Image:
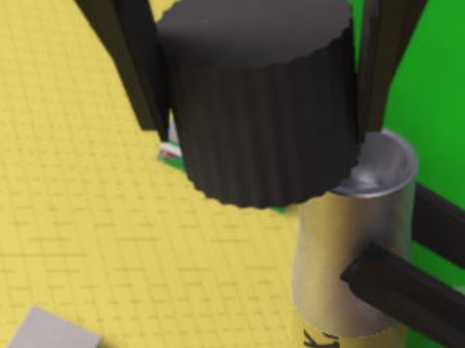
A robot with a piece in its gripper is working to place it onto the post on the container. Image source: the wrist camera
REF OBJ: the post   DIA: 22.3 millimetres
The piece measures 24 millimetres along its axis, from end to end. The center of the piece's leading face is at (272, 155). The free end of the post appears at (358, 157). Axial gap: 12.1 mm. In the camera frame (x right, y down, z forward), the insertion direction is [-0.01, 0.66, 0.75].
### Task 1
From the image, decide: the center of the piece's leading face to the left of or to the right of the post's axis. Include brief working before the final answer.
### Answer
Leading end at (272, 155), post at (358, 157)
Gap along the axis ≈ 12.1 mm
Pushed straight on, it lands at (274, 211)
Its miss has a component of 83.4 px to the left
Scale that way ≈ 5.51 px/mm
Offset = 83.4 / 5.51 = 15.1 mm
=> left

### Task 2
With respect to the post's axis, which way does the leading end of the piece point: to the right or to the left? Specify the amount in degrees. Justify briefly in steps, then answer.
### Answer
Leading end at (272, 155)
20 mm back along its center line: (256, 42)
If it were straight, that would be at (268, 45)
The difference has a component of 12.0 px to the left
At about 6.74 px/mm, that's 12.0 / 6.74 = 1.8 mm
Its rear end leans asin(1.8 / 20) = 5° that way, so its leading end points to the right
=> right, 5°

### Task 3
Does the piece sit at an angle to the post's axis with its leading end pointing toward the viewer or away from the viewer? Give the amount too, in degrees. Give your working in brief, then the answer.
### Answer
Leading end at (272, 155)
20 mm back along its center line: (256, 42)
If it were straight, that would be at (268, 45)
The difference has a component of 3.5 px away from the viewer
At about 3.57 px/mm, that's 3.5 / 3.57 = 1.0 mm
Its rear end leans asin(1.0 / 20) = 3° that way, so its leading end points toward the viewer
=> toward, 3°

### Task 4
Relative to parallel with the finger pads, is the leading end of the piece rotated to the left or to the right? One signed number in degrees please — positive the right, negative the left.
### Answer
5

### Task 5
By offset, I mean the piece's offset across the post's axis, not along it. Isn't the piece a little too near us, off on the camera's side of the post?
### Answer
Yes

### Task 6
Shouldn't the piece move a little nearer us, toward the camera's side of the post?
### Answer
No
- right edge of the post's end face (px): (415, 158)
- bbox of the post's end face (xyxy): [301, 124, 415, 194]
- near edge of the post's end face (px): (360, 194)
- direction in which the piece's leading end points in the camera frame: [0.08, 0.70, 0.71]
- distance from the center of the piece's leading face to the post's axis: 21.7 mm
